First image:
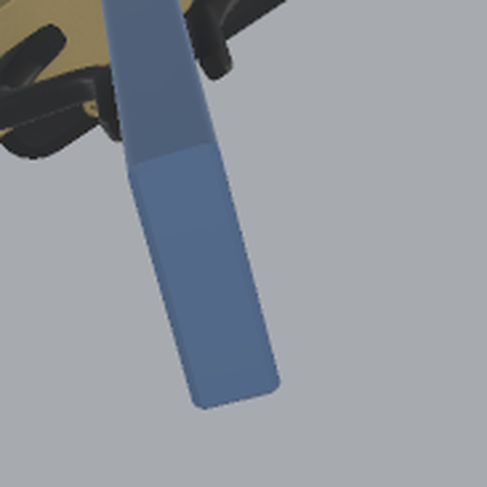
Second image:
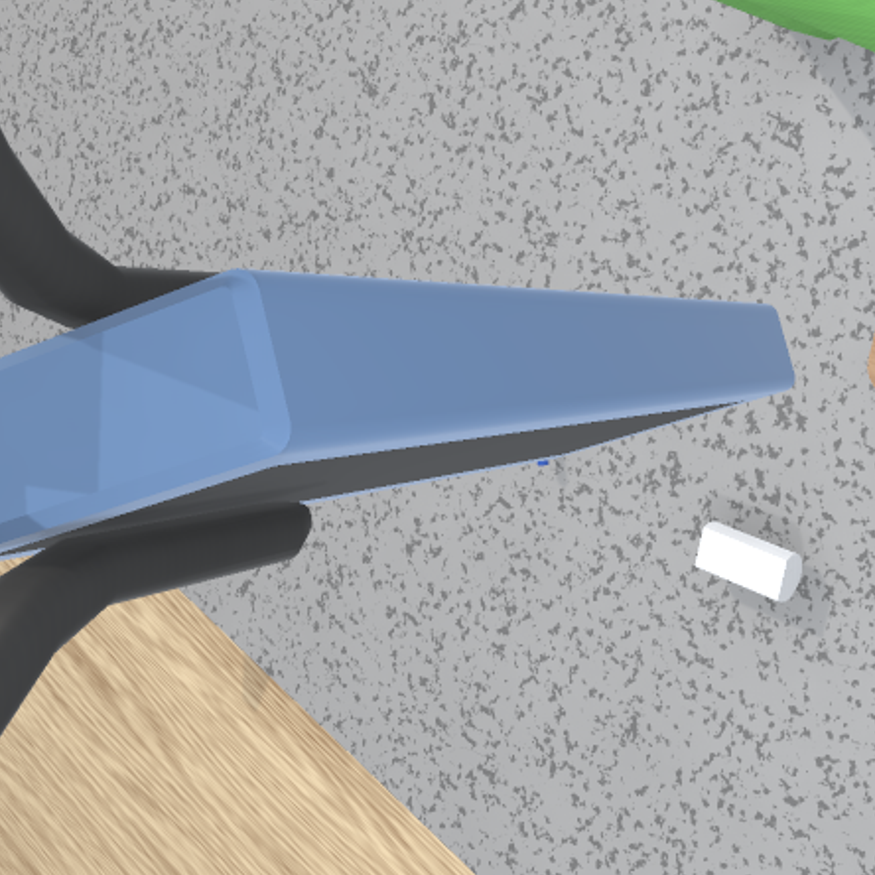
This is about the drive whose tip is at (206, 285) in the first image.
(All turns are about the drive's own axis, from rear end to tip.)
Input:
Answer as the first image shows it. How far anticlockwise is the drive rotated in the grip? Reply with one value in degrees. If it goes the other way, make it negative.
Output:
-18

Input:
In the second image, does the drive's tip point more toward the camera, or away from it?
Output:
away

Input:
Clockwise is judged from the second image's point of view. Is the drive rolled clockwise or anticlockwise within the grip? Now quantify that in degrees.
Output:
anticlockwise, 18°
